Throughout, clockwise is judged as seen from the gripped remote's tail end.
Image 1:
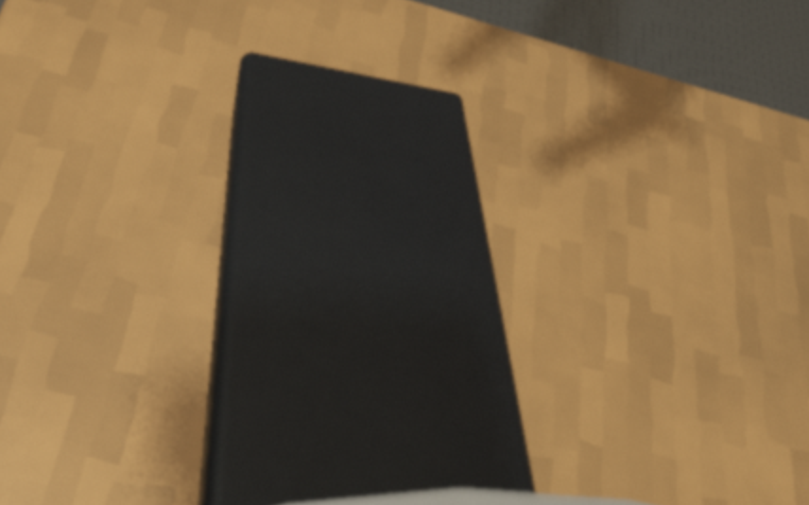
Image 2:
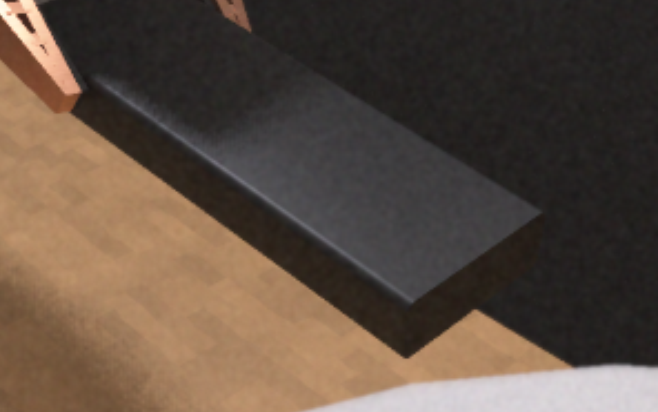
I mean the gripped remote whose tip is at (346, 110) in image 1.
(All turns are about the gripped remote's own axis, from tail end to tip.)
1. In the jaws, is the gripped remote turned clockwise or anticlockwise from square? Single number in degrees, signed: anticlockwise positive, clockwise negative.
-12.3
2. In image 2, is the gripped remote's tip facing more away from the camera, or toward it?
toward
